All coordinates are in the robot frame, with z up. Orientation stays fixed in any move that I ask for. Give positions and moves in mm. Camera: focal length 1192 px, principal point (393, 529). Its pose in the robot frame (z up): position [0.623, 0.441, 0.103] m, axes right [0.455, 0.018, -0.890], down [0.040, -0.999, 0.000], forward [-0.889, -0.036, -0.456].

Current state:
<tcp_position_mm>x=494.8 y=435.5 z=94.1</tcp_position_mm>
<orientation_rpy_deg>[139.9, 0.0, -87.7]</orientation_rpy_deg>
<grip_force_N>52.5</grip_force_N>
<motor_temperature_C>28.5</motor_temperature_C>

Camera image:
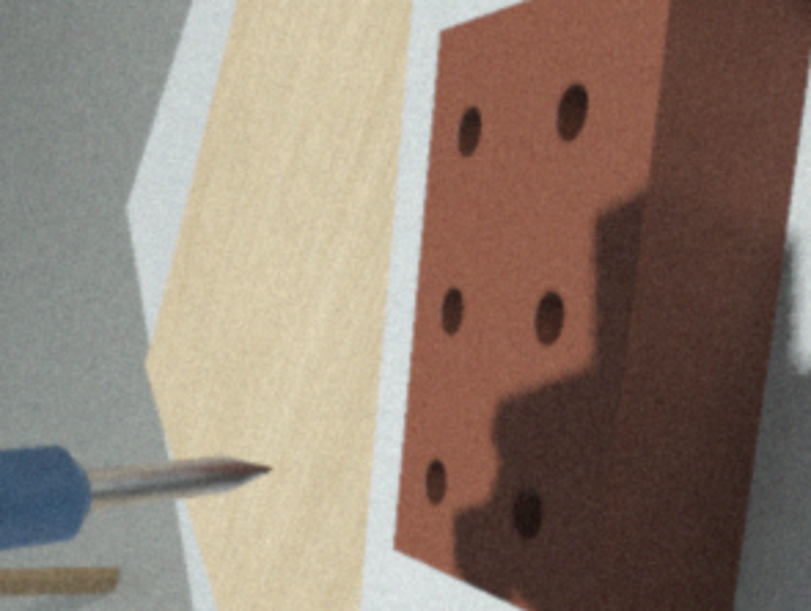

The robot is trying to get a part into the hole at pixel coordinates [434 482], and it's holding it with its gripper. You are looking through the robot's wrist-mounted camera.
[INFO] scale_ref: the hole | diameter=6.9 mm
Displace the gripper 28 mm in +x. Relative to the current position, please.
x=28.0 y=0.0 z=0.0
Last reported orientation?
[139.9, 0.0, -87.7]
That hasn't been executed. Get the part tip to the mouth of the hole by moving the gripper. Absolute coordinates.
x=479.2 y=434.3 z=62.0
